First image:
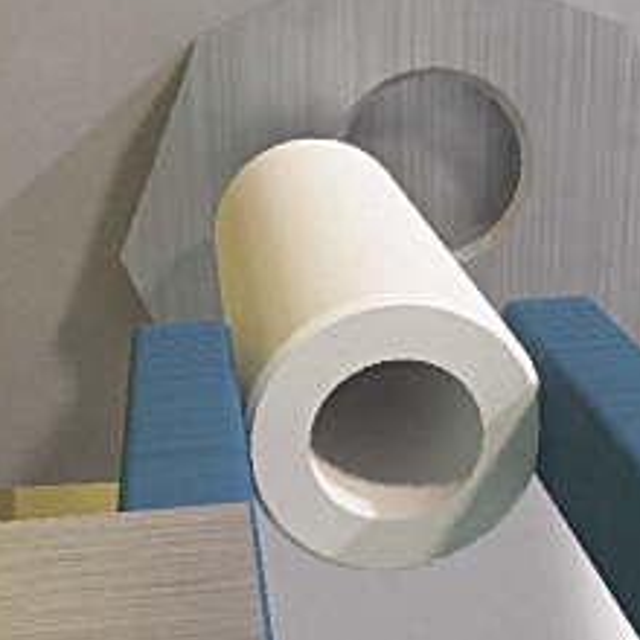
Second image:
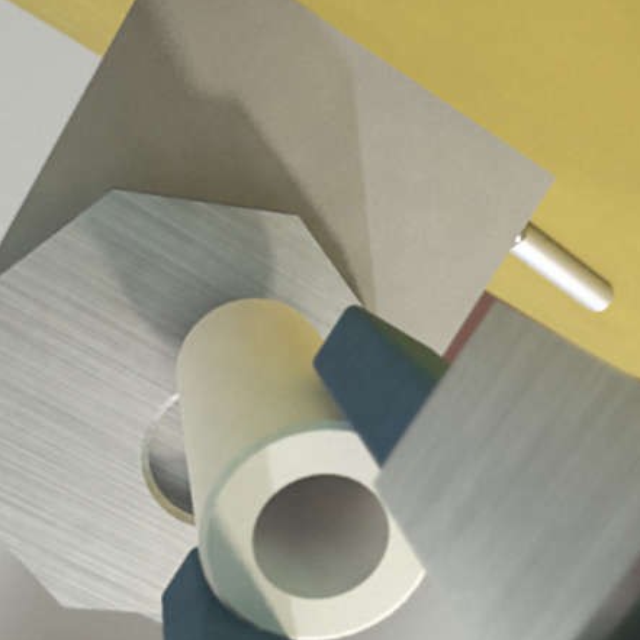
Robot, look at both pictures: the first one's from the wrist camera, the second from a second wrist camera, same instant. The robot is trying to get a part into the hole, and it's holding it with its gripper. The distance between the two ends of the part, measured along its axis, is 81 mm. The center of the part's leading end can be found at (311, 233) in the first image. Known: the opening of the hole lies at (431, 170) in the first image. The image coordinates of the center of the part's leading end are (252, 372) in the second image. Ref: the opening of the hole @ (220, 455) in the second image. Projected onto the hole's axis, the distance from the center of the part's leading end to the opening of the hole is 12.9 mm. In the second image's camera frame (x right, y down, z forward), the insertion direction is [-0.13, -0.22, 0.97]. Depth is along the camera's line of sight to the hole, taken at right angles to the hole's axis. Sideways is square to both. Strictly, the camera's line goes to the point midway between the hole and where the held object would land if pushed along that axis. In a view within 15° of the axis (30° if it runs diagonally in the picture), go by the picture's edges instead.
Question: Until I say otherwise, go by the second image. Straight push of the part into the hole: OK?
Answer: Not yet. Tilt the part's back end 3° right, pivoting on its tip. Move the part 15.3 mm left and 20.7 mm to the far side. Then guide it straight in.
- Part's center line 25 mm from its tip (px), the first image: (330, 279)
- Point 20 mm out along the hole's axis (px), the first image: (450, 198)
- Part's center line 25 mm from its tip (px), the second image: (267, 409)
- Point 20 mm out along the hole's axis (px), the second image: (230, 485)
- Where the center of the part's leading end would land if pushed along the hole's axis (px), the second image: (244, 359)
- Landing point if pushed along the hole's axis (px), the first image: (306, 213)
